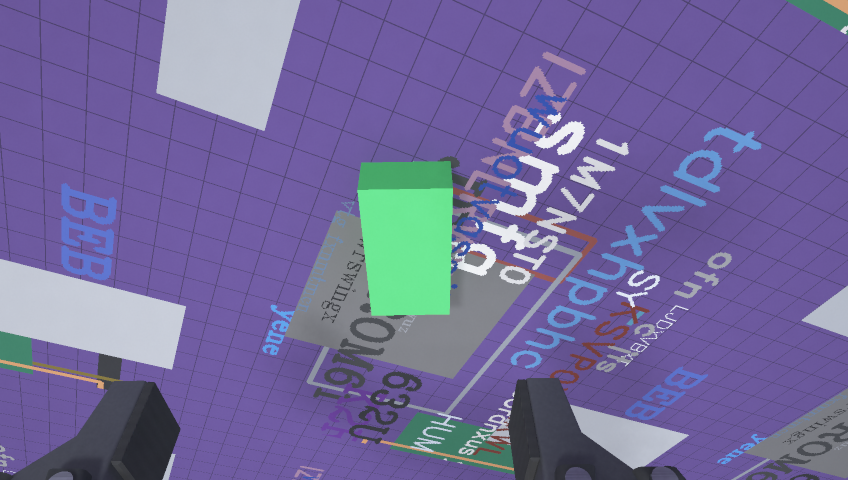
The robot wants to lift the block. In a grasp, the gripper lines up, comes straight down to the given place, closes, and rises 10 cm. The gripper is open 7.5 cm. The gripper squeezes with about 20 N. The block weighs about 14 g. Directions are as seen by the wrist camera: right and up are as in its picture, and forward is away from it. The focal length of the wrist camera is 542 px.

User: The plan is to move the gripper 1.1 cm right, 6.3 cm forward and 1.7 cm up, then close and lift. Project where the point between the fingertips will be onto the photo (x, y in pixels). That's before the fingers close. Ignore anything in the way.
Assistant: (402, 296)

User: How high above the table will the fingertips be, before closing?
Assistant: 0.3 cm

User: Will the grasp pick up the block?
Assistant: Yes.

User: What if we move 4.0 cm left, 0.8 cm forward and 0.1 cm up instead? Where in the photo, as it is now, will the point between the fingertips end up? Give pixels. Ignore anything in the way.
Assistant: (176, 392)

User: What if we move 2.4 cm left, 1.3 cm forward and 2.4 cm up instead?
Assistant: (248, 291)

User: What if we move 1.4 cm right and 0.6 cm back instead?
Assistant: (405, 413)

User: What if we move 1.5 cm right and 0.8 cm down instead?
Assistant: (411, 441)

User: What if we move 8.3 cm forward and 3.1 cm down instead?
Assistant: (375, 420)

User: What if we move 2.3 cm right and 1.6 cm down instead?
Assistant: (443, 476)
